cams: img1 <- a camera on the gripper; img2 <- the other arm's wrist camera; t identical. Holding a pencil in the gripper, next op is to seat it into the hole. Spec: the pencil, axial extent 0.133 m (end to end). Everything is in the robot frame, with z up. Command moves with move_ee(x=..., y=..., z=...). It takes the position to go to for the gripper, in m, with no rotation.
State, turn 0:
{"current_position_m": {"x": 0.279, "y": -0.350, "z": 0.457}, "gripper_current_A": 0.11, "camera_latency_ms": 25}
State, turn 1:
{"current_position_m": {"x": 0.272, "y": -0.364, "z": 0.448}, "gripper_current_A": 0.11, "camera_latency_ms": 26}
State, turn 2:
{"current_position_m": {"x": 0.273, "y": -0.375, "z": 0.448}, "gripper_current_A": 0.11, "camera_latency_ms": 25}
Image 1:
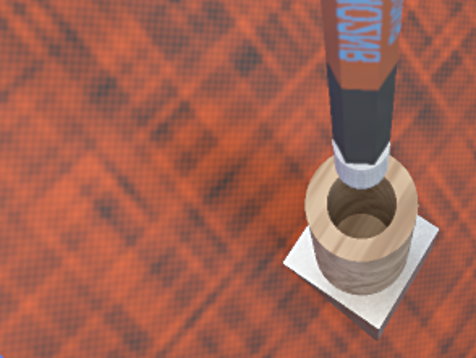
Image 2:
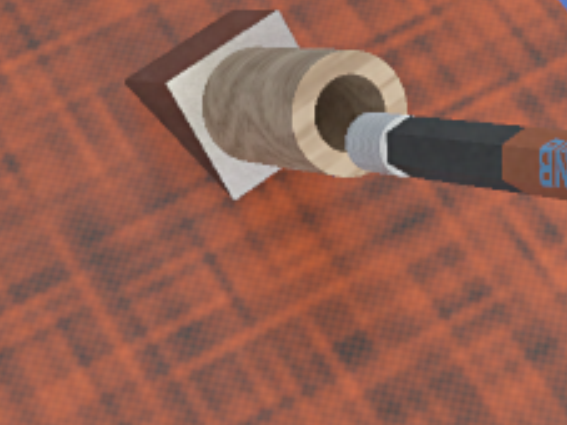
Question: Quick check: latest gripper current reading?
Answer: 0.11 A
